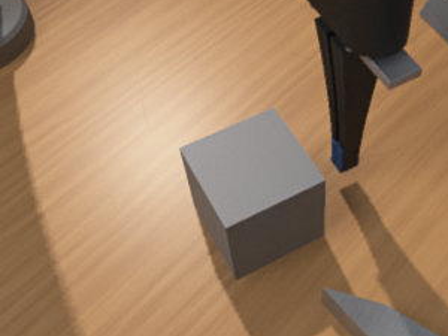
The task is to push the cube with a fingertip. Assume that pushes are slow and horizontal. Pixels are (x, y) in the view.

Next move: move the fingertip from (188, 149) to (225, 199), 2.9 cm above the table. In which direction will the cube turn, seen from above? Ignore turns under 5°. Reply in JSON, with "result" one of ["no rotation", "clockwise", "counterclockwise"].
{"result": "counterclockwise"}
